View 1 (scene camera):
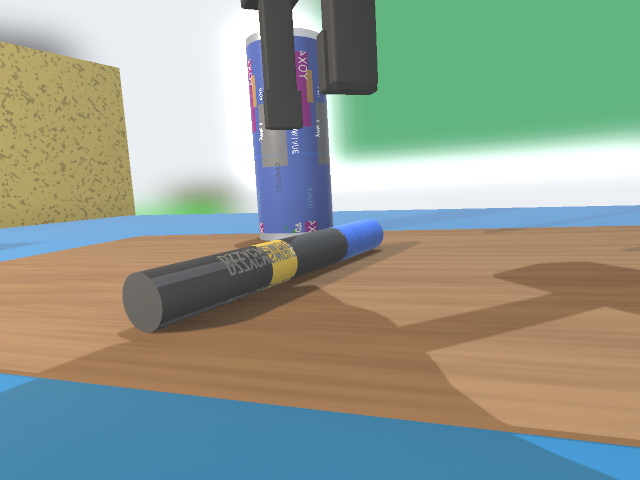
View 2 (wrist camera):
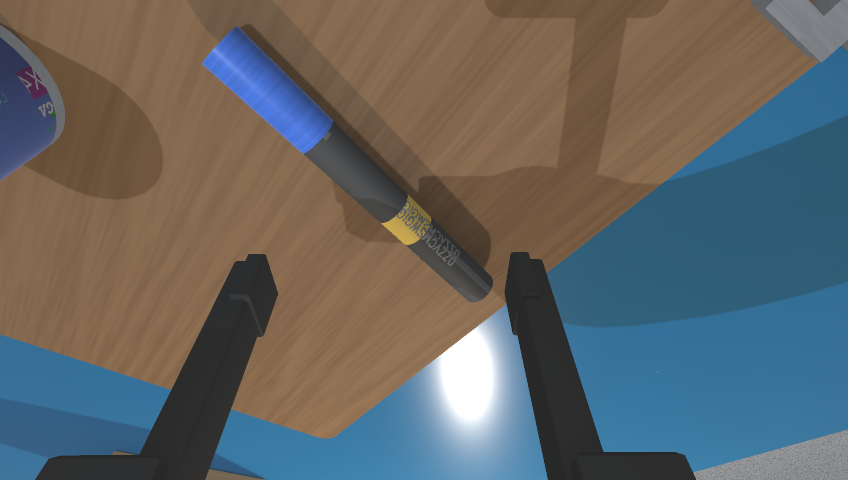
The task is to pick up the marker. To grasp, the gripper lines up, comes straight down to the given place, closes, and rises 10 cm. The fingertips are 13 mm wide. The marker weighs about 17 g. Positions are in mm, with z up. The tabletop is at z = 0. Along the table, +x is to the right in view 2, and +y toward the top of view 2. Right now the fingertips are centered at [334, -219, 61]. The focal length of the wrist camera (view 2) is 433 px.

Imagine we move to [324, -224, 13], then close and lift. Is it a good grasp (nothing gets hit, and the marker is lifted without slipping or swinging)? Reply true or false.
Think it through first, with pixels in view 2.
Open fingertips: [284, 195] and [460, 194]
Their height above the table: 13 mm
Way in: clear.
The fingers overlap it by 3 mm from their tips.
They meet a corner or a slope.
That's too steep for friction to hold.
Answer: false
